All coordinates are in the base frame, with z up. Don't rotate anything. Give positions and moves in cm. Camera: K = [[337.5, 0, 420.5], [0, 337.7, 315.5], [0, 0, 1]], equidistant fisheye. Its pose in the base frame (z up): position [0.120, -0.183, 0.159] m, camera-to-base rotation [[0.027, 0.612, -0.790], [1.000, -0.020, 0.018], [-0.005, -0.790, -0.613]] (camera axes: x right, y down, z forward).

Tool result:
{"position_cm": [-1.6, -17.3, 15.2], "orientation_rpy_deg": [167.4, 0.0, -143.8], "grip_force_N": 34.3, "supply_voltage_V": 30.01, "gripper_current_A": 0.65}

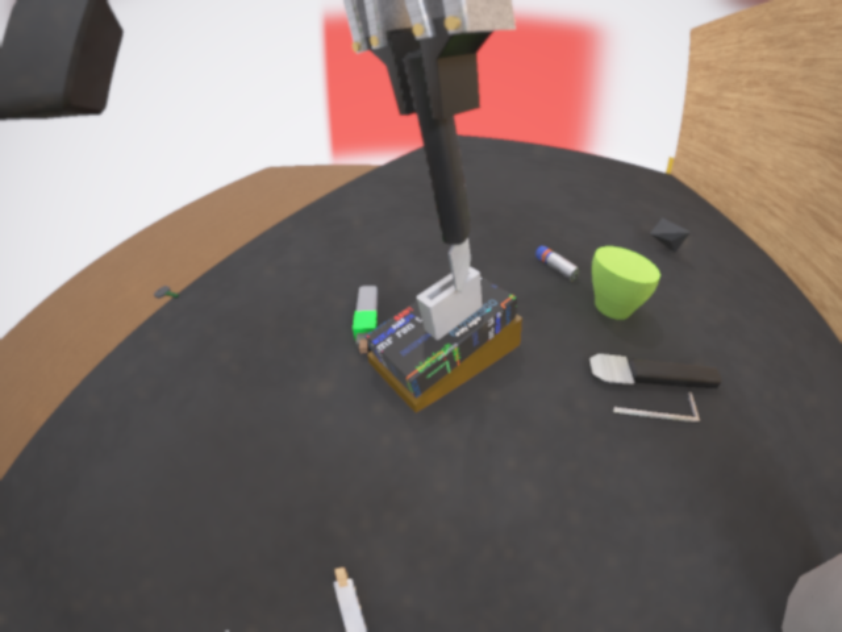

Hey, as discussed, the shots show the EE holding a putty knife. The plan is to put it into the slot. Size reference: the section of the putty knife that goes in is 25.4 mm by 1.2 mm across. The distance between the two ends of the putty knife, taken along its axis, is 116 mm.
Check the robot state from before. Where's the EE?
[-1.6, -17.3, 15.2]
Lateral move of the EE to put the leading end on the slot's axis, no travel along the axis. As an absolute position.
[-1.8, -18.1, 15.1]
